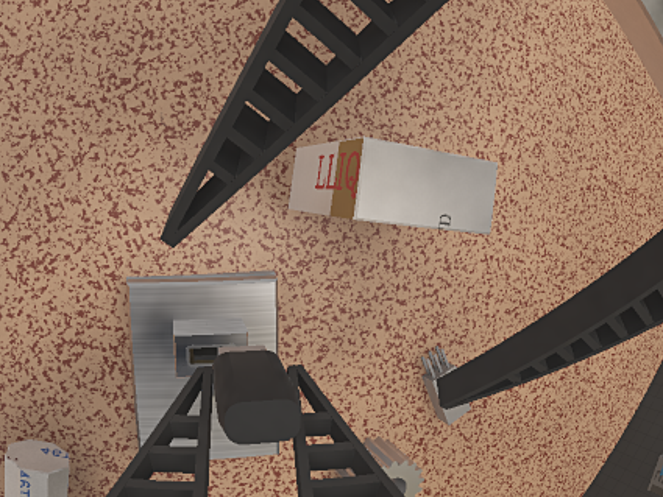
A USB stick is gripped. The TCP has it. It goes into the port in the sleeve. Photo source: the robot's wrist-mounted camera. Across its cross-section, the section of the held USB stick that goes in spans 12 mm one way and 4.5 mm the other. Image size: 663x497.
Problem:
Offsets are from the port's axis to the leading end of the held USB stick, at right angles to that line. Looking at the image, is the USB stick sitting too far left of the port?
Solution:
No
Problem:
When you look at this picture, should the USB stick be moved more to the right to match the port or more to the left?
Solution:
left
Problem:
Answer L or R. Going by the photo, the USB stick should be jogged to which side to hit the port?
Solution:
L
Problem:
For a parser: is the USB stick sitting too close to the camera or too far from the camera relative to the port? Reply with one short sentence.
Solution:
It is too close to the camera.
